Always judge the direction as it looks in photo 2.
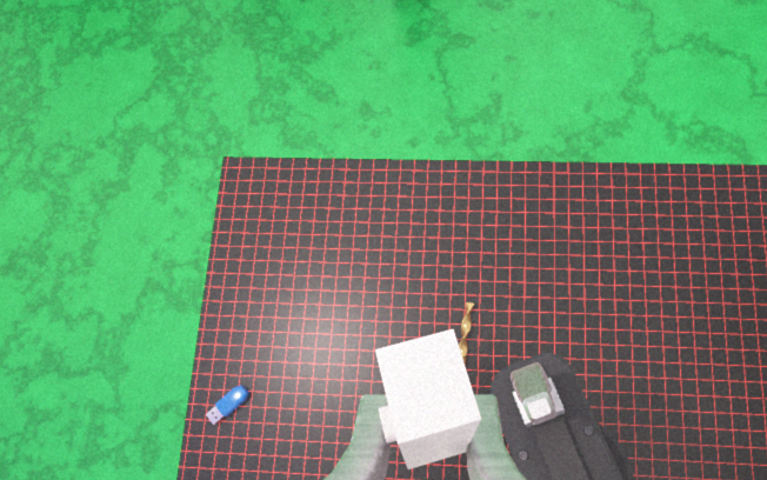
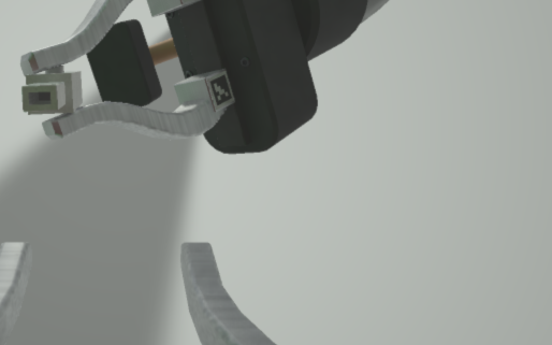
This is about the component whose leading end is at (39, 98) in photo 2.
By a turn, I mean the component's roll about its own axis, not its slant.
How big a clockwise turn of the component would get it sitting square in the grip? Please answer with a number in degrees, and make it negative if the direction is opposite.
-16.0
